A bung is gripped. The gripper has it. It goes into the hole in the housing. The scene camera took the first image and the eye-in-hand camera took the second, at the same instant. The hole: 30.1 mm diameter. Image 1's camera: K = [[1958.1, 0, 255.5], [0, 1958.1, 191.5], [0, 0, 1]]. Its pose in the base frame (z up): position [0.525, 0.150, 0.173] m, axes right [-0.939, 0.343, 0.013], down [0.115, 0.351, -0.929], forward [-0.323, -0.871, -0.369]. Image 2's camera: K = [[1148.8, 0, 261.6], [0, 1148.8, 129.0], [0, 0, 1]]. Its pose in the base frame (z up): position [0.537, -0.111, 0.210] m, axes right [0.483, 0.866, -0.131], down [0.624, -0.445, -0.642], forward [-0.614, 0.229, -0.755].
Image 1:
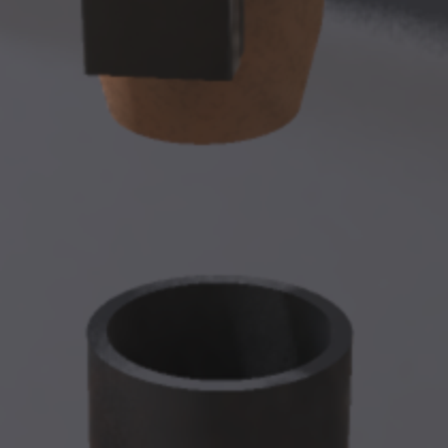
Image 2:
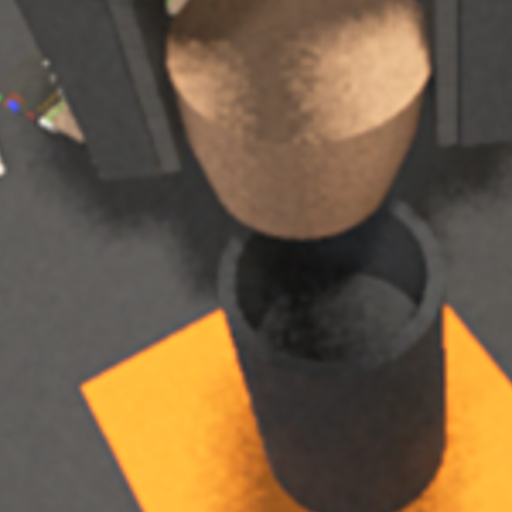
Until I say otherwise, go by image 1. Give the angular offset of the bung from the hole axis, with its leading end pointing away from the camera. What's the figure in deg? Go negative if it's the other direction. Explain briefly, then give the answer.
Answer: If it were straight, the bung would be seen about 71° from end-on
It's seen about 66° from end-on
Its upper end leans 71 - 66 = 5° toward the camera, so its leading end points away from the camera
Answer: 5
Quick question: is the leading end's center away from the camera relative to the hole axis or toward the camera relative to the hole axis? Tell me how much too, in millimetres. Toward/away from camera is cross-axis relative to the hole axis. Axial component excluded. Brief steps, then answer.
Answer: Image 1: leading end at (204,103), hole at (219,329)
Image 2: leading end at (301,162), hole at (329,274)
Let g be the gap along the axis, d the offset away from image 1's camera, and s the offset to the right in image 1
s ≈ -2.1 mm
In image 1 it looks 28.6 mm out along the axis: 0.9 g + 0.43 d = 28.6
In image 2 it looks -1.4 mm across the axis (right is positive): -1.0 d - 0.08 s = -1.4
Solving: g = 31.0 mm, d = 1.6 mm
Answer: Away, 1.6 mm
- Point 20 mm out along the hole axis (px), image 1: (220,188)
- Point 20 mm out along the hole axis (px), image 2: (317,197)
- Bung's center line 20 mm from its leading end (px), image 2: (299,58)
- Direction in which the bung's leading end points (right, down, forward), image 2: [0.04, 0.65, 0.76]
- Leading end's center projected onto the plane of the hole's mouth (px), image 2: (322,288)
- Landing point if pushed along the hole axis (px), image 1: (203,323)
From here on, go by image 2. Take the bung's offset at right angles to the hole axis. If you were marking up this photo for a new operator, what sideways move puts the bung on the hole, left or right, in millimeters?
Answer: Right, 1.4 mm
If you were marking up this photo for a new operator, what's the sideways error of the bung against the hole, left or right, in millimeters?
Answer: Left, 1.4 mm
